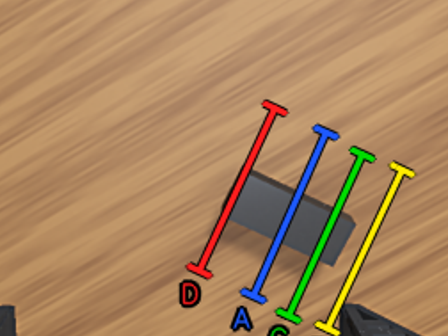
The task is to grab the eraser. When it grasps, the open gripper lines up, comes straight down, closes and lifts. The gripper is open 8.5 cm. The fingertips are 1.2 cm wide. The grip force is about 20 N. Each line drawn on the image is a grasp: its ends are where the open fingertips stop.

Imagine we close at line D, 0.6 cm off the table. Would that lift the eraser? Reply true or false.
true
